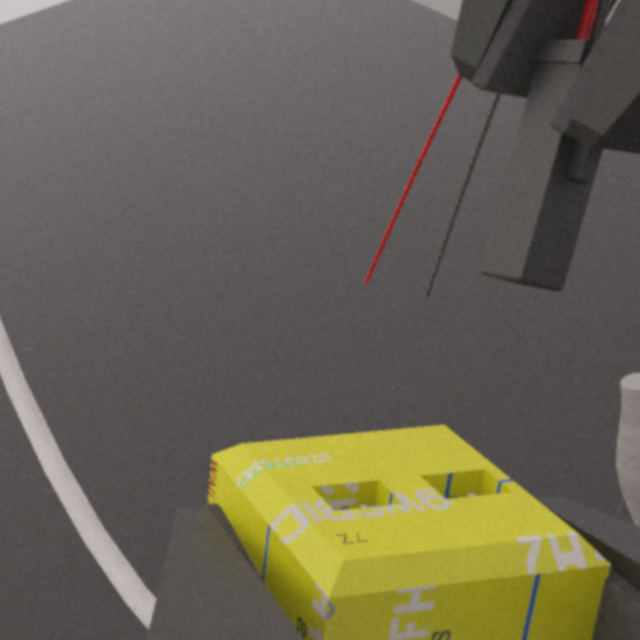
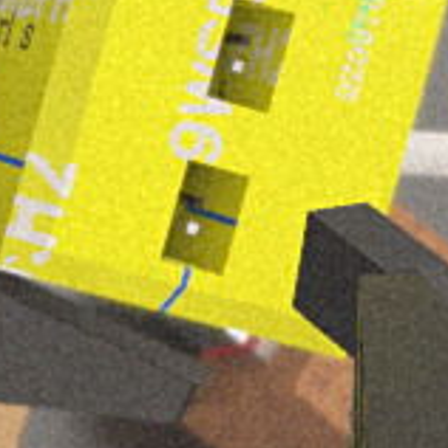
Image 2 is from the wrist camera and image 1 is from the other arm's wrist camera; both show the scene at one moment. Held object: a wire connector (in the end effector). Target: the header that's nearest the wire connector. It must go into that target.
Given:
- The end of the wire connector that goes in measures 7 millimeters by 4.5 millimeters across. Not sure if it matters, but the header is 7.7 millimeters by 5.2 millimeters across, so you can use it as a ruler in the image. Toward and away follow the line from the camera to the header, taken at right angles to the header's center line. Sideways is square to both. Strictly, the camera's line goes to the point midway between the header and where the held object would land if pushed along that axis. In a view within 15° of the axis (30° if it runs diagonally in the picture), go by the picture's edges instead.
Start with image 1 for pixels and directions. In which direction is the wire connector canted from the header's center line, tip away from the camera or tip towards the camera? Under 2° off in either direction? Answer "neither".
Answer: towards

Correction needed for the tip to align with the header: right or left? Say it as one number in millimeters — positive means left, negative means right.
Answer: 1.5

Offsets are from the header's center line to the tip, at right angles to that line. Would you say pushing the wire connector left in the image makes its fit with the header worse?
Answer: No

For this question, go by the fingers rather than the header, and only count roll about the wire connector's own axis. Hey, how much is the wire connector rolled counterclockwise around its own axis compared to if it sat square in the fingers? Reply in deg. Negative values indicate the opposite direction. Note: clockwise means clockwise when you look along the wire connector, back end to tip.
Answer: -4.6

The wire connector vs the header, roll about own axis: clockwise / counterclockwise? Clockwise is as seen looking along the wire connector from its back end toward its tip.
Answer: counterclockwise

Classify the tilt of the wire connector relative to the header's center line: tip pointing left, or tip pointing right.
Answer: left

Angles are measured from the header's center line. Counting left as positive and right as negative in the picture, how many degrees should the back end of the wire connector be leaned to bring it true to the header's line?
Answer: 4.8°
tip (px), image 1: [520, 283]
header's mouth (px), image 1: [465, 483]
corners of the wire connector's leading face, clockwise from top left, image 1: [478, 273], [519, 281], [562, 292], [520, 285]
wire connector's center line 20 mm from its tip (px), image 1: [578, 75]
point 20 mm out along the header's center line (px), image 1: [498, 307]
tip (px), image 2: [326, 252]
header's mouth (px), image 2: [205, 218]
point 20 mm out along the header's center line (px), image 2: [339, 261]
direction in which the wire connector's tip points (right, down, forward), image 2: [-0.37, -0.38, 0.85]
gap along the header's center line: 23.7 mm
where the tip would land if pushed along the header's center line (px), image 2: [167, 201]
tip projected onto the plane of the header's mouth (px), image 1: [479, 499]
